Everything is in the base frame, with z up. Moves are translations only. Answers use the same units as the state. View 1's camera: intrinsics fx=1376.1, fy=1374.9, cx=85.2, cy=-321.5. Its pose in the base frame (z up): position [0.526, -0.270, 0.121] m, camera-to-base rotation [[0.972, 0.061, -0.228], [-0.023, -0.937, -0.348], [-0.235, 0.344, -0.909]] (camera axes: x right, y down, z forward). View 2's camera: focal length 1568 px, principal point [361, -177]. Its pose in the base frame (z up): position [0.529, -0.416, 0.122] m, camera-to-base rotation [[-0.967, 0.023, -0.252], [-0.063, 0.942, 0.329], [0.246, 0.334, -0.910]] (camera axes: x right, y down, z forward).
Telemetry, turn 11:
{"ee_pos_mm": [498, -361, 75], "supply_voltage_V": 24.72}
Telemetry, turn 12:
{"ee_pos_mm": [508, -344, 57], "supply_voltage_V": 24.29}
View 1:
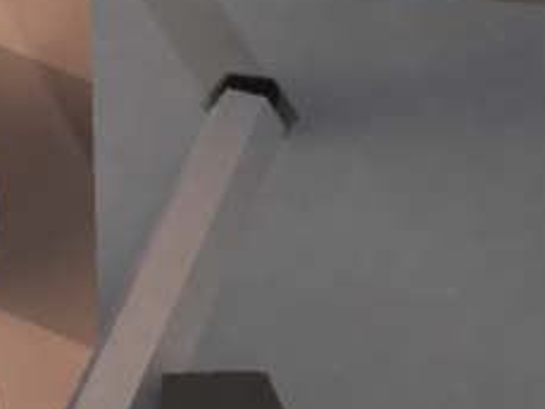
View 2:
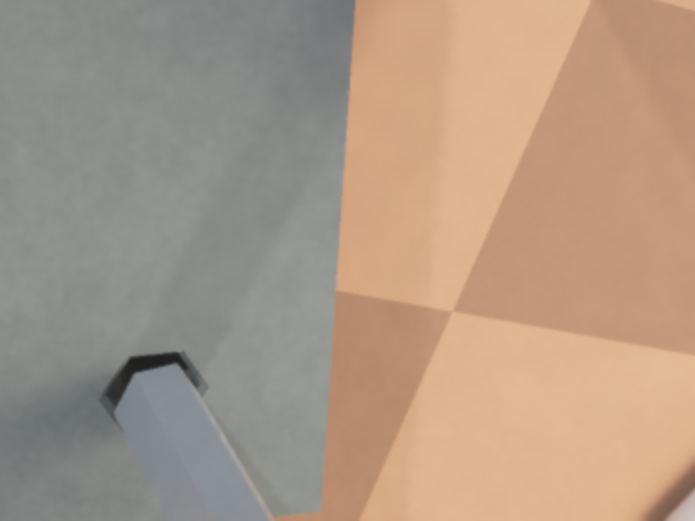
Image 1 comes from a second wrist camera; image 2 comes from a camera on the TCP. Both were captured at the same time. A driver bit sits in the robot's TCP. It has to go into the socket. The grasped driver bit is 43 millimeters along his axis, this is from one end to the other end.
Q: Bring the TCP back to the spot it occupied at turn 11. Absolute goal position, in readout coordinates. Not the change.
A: [498, -361, 75]
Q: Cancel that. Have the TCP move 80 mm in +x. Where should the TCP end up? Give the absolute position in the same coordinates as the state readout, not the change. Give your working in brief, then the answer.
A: Now at [508, -344, 57]
Move by [80, 0, 0]
x: 508 + 80 = 588
y: -344 + 0 = -344
z: 57 + 0 = 57
Final answer: [588, -344, 57]
